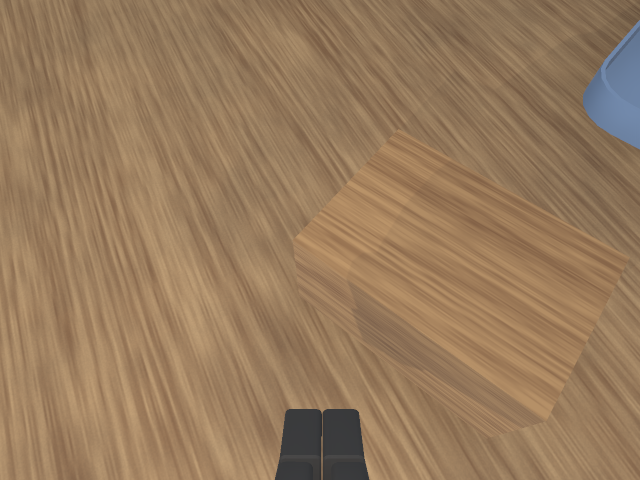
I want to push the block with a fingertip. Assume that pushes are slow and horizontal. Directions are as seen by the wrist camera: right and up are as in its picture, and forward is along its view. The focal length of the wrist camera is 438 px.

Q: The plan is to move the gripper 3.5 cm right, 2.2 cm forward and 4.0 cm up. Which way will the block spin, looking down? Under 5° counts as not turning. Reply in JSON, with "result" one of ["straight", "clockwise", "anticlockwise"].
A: {"result": "straight"}
